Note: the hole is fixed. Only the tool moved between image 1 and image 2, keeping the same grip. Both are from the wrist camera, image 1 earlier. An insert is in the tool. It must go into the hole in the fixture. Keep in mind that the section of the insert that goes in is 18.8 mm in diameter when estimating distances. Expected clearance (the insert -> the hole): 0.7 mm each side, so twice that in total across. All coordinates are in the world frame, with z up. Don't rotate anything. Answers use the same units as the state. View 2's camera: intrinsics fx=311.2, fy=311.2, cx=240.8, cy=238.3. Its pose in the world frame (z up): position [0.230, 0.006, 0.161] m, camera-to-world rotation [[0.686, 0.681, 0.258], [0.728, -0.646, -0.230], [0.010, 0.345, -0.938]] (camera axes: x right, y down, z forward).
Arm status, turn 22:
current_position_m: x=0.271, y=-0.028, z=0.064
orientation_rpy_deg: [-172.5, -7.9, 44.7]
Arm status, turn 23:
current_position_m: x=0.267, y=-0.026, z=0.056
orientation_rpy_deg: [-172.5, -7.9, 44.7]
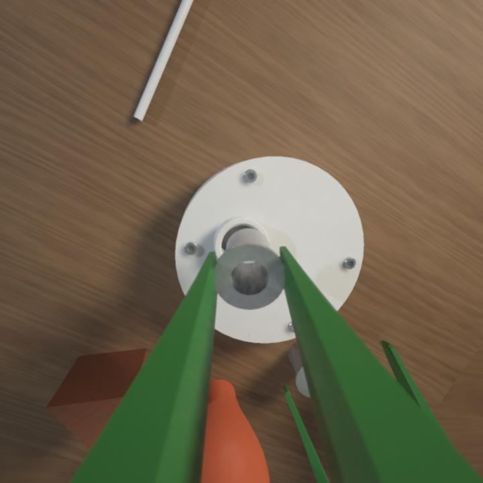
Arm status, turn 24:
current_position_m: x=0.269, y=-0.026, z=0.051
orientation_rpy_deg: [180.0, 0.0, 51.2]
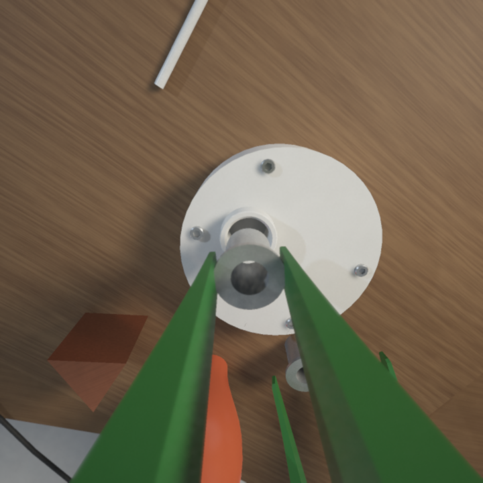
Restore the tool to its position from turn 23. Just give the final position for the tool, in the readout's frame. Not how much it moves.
x=0.267, y=-0.026, z=0.056
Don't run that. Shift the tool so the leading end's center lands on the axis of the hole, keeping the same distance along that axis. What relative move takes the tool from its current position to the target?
x=0.000, y=0.001, z=0.000
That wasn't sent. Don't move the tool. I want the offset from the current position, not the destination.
x=0.000, y=0.000, z=0.000
